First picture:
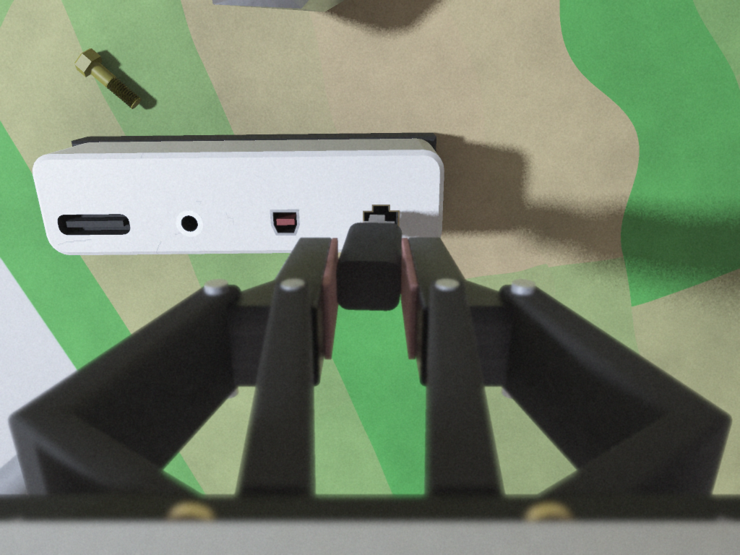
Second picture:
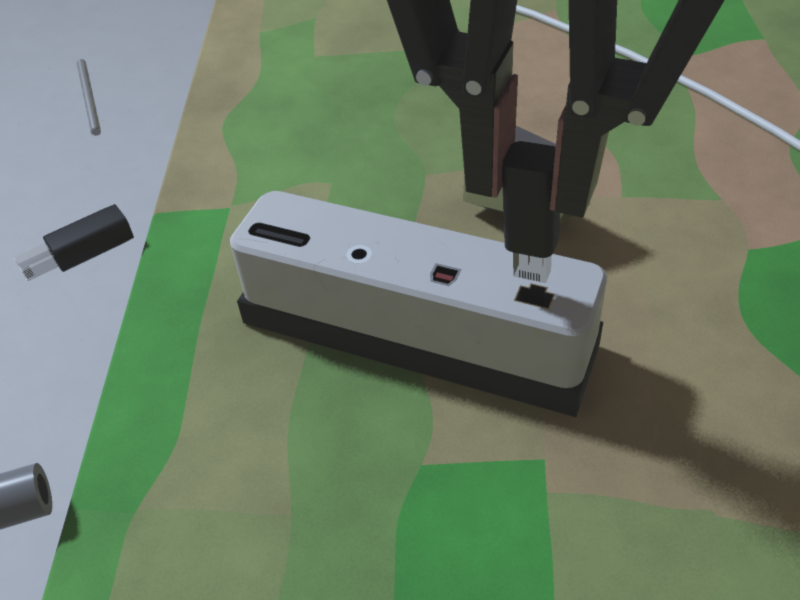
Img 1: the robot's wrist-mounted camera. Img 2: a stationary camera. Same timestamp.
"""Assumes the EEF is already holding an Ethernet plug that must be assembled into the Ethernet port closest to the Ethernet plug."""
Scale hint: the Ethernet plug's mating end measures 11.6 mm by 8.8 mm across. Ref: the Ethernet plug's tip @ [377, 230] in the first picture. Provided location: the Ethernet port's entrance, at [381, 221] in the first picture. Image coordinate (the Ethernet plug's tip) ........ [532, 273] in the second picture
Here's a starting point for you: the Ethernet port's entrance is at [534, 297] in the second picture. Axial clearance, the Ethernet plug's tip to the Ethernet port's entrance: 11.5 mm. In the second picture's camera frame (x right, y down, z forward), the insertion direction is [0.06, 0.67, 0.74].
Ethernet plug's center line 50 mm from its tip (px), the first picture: [368, 284]
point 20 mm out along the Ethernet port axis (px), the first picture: [382, 237]
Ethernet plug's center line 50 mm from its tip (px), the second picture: [531, 159]
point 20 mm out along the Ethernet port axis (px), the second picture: [537, 257]
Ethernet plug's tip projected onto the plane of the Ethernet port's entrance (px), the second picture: [530, 296]
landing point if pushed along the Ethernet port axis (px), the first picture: [377, 221]
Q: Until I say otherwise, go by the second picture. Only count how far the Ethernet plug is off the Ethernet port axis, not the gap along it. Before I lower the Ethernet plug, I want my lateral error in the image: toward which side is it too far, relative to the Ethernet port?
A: The left.
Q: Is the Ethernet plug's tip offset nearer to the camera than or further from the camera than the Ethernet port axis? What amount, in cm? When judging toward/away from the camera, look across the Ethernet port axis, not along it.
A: further, 0.04 cm
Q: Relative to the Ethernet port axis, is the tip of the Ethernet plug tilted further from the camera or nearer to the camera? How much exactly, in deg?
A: nearer, 1°
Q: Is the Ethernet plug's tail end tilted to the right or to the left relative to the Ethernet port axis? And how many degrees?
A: left, 3°
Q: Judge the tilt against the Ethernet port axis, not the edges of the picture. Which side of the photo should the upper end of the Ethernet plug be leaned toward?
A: The right.
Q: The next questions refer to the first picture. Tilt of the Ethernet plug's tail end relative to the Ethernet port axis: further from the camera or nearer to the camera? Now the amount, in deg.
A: 0°
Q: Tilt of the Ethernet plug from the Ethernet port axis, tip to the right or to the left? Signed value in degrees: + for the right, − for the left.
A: 3
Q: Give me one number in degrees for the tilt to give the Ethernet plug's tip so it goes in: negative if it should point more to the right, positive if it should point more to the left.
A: +3°
